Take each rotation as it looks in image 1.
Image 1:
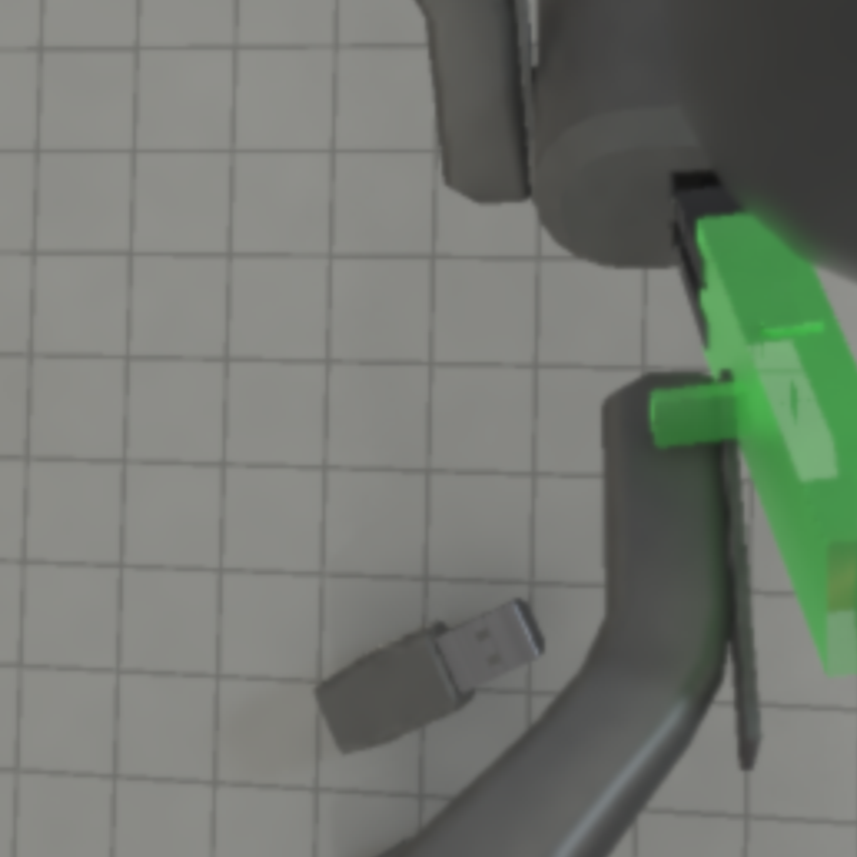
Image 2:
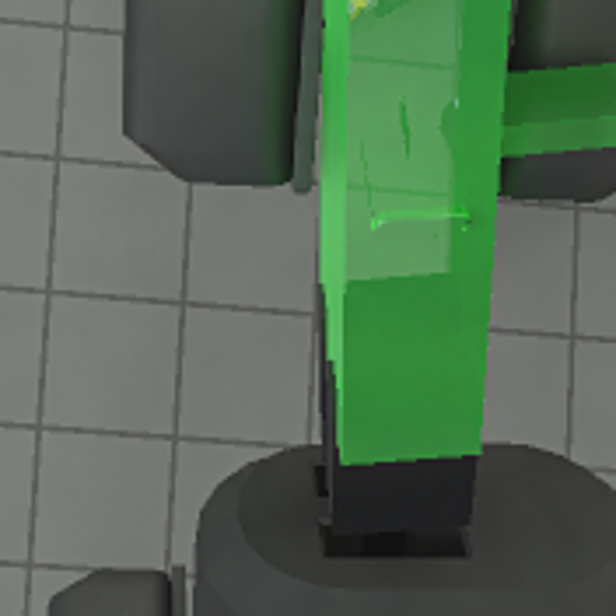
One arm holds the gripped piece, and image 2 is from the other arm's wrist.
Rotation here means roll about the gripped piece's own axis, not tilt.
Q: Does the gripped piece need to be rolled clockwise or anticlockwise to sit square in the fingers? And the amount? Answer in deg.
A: Clockwise, 6 degrees
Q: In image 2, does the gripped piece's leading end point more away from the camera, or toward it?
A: Away
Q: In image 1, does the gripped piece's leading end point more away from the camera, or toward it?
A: Away
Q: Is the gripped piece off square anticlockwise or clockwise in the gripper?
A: Anticlockwise
